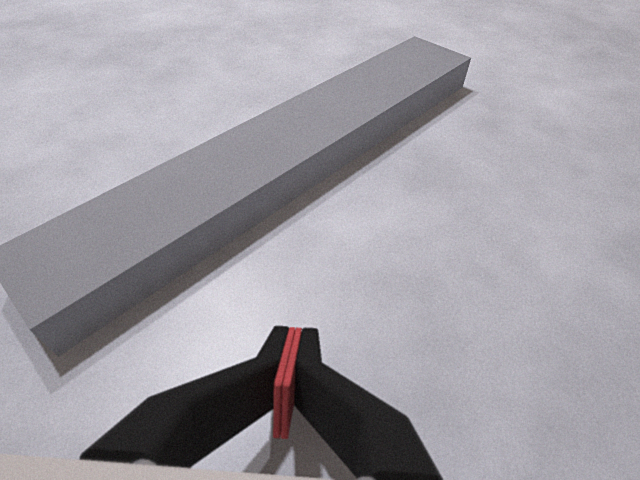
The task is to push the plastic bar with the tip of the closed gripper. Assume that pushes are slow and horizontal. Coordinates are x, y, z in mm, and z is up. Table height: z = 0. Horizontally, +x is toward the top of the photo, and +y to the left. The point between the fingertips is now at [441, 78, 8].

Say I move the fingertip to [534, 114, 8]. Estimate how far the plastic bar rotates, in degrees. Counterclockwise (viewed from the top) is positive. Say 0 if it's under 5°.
-19

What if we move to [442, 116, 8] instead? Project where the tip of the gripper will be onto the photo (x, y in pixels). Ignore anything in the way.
[171, 344]

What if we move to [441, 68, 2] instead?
[327, 357]
